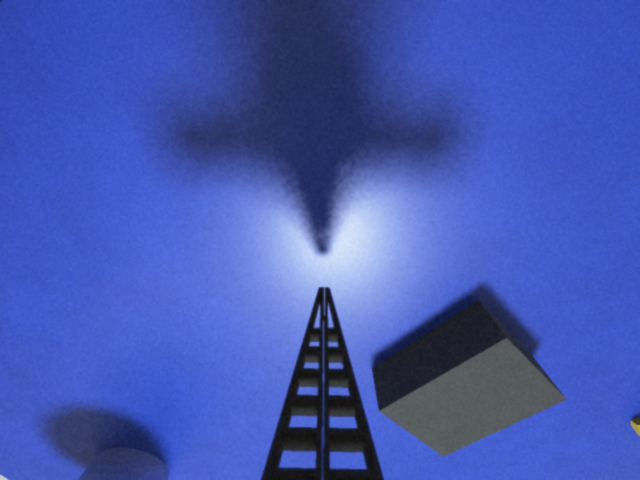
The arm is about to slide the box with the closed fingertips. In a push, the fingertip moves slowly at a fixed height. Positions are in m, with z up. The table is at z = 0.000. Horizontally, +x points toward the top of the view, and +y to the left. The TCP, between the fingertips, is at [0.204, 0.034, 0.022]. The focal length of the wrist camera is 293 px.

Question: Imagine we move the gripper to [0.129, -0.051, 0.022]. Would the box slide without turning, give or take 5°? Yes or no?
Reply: Yes

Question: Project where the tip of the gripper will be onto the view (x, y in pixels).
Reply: [468, 395]

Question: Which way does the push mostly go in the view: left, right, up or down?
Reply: right

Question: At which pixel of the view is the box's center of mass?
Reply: [460, 382]

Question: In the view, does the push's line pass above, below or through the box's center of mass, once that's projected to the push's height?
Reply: Through it

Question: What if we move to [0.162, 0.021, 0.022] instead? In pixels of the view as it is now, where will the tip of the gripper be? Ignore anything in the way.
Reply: [347, 354]

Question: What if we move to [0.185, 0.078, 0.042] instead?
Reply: [225, 351]

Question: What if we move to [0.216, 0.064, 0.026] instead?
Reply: [258, 275]

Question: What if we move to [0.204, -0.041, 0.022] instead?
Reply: [480, 292]

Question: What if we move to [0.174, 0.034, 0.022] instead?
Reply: [323, 338]
